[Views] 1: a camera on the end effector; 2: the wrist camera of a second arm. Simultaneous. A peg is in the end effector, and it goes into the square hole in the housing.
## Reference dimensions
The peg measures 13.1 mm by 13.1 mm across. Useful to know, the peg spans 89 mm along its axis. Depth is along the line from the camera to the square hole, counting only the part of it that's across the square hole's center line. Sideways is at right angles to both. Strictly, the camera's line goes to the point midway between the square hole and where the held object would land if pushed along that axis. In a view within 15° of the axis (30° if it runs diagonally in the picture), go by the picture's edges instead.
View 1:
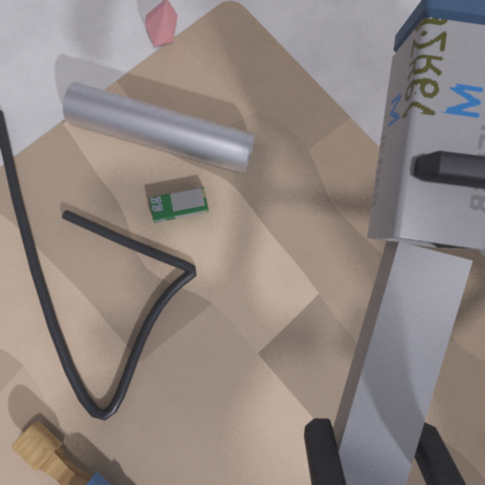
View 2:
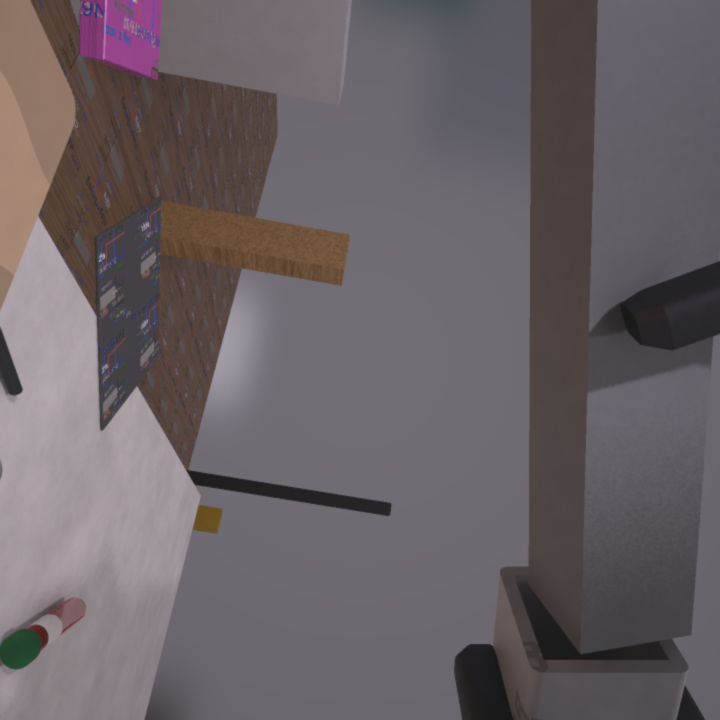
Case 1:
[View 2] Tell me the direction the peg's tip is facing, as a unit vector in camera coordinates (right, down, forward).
[0.06, 0.97, 0.23]
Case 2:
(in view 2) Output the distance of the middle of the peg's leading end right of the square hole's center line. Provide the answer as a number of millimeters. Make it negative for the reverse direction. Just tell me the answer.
2.0
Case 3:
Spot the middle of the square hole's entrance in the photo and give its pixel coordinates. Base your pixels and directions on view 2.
(584, 613)
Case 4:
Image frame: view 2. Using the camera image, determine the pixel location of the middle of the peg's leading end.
(603, 608)
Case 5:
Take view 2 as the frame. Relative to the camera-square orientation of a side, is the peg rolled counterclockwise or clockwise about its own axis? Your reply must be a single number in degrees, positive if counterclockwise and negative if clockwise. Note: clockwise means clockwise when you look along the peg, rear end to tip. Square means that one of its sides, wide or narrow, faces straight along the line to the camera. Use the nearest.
31.5
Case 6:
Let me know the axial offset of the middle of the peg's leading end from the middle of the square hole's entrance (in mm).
1.2 mm
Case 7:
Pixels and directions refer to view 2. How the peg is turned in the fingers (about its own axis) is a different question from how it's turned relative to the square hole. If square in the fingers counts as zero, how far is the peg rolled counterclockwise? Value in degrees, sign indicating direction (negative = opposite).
9.9
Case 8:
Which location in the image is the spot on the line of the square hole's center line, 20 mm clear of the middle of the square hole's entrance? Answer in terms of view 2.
(607, 468)
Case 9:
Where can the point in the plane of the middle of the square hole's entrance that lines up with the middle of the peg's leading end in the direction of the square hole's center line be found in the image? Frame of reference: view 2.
(602, 616)
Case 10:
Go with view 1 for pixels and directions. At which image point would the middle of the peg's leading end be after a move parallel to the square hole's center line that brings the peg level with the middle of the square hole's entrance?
(426, 243)
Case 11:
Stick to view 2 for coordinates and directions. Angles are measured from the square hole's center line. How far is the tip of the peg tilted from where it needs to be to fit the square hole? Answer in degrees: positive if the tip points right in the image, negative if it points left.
+6.0°
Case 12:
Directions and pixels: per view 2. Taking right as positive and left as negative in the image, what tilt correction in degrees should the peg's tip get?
-6.0°
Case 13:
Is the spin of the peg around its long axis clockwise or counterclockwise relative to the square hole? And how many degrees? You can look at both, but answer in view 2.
counterclockwise, 9.3°
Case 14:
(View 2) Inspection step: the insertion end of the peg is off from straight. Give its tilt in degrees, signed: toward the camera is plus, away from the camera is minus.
4.7°
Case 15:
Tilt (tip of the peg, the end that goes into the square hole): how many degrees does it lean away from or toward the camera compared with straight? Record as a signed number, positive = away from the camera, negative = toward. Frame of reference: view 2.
-4.7°
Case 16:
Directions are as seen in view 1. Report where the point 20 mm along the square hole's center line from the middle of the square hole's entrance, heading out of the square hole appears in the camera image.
(406, 340)
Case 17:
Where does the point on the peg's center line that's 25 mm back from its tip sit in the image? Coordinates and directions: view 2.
(611, 408)
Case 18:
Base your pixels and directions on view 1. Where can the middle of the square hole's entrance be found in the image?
(420, 243)
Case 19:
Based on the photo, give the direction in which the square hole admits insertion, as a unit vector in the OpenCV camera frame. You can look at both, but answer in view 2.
[0.00, 0.94, 0.34]
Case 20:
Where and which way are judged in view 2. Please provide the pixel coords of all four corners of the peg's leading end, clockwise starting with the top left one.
(528, 584), (623, 570), (691, 635), (580, 654)
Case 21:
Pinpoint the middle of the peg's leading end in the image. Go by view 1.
(425, 249)
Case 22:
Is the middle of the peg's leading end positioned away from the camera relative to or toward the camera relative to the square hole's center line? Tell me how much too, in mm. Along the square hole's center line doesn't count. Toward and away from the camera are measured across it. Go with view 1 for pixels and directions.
toward, 1.7 mm
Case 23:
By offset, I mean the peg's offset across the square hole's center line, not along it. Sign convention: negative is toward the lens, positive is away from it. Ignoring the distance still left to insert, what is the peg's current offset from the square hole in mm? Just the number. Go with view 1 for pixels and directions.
-1.7
